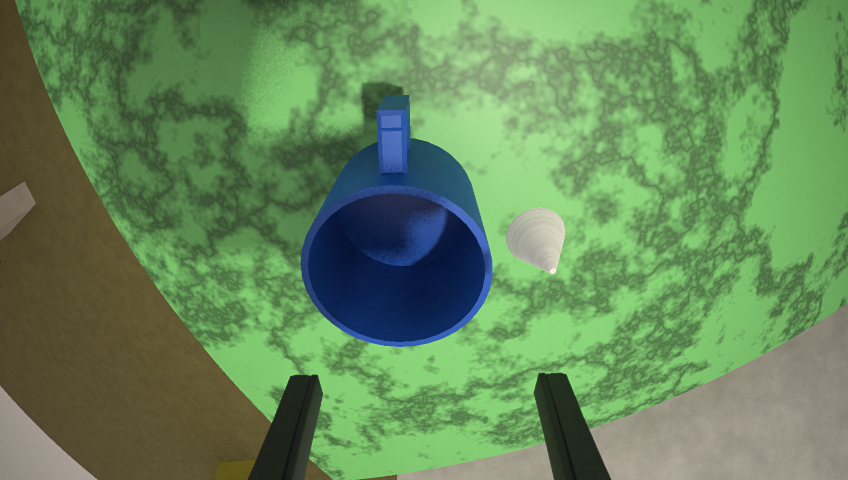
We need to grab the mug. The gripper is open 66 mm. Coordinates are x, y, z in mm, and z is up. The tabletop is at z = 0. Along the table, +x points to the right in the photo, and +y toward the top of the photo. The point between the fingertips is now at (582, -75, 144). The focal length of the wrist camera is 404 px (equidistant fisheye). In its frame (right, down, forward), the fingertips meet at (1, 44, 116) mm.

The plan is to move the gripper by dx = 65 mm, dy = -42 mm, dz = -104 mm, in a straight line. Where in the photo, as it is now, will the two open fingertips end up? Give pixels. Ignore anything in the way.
(483, 293) and (590, 290)

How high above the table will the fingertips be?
40 mm

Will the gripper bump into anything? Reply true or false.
true
